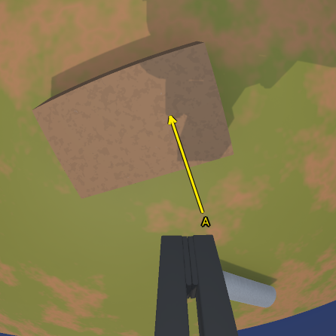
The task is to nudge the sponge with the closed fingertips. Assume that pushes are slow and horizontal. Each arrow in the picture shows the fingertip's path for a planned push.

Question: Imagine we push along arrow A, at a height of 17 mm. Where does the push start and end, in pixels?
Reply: From (202, 212) to (170, 116)

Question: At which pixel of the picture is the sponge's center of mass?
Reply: (134, 121)

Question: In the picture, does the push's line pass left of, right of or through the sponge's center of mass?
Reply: Right of it

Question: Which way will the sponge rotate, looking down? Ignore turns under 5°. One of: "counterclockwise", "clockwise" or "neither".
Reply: counterclockwise
